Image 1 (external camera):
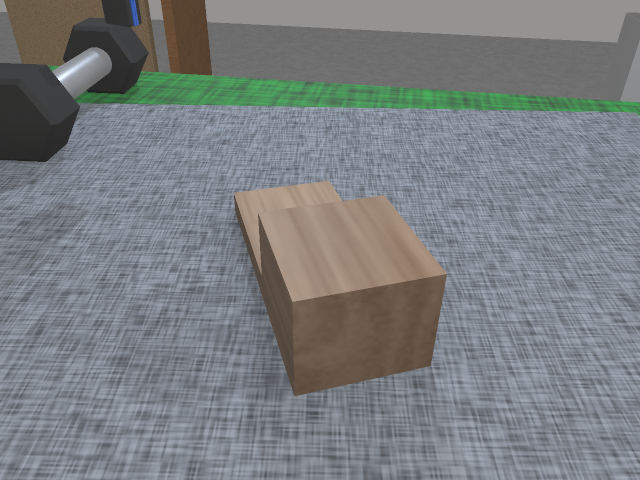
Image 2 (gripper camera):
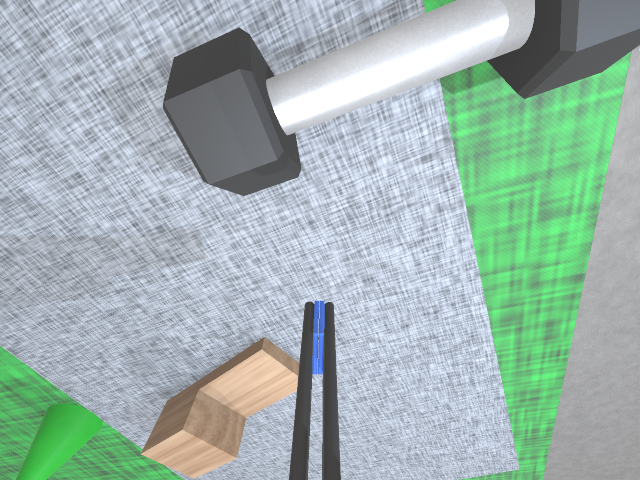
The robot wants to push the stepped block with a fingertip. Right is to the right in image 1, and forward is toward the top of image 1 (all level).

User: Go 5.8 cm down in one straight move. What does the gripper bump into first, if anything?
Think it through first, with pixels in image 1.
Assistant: Path of the gripper's tip: (124, 24) to (140, 113)
Height above the table: 8.4 cm to 2.6 cm
Nothing is in the way.
Answer: Nothing
